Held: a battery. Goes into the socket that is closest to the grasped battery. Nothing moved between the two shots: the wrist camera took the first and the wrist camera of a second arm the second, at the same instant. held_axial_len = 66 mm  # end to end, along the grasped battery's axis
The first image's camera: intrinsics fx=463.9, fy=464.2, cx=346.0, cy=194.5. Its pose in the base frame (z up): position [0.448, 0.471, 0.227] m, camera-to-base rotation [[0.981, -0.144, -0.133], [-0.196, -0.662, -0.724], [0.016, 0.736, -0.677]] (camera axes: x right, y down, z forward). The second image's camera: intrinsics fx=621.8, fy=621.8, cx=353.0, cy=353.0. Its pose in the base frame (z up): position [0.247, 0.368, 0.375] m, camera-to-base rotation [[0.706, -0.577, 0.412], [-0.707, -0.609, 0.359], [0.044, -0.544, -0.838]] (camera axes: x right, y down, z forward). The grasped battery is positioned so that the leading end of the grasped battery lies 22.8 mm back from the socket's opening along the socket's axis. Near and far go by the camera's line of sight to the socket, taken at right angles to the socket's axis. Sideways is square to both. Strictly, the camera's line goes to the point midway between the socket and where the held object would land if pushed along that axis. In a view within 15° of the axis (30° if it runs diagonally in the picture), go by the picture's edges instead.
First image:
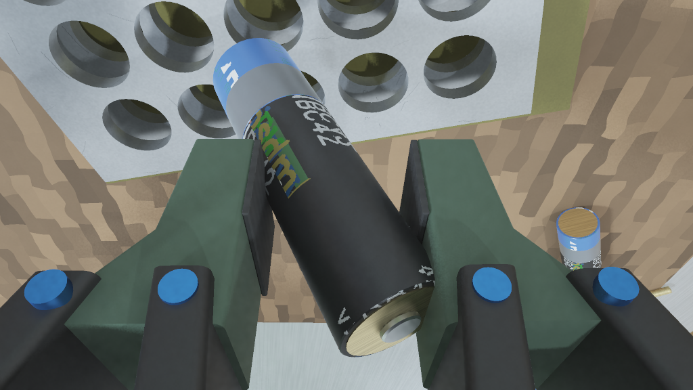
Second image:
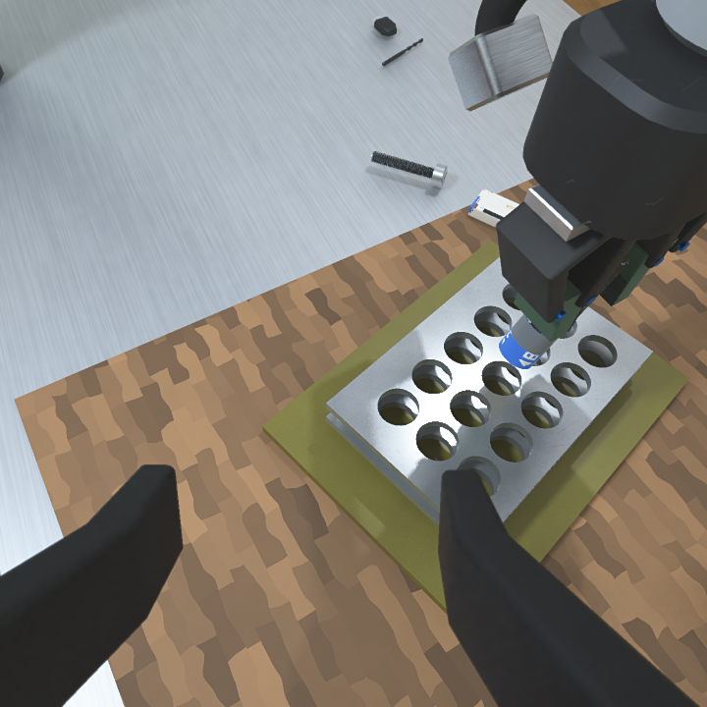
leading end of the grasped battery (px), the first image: (253, 75)
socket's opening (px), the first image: (263, 21)
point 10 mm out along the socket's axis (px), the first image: (259, 41)
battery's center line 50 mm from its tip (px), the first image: (352, 243)
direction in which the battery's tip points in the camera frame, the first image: [-0.43, -0.69, 0.58]
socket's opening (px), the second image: (501, 377)
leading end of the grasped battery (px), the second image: (515, 354)
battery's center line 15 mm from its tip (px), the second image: (534, 332)
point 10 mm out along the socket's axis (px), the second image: (506, 367)
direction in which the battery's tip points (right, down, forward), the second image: [-0.41, 0.65, 0.64]
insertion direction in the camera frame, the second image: [-0.04, 0.54, 0.84]
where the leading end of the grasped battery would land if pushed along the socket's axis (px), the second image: (503, 379)
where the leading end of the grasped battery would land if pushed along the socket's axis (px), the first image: (264, 25)
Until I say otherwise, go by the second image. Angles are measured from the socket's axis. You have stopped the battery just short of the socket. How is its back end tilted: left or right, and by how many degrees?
Right, 14°
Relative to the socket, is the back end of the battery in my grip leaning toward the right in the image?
Yes
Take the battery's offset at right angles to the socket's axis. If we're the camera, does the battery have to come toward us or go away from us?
away from us
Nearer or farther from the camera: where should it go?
farther
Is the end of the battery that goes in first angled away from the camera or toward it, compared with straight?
toward
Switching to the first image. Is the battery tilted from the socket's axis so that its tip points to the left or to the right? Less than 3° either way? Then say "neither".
left
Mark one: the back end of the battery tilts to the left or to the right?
right
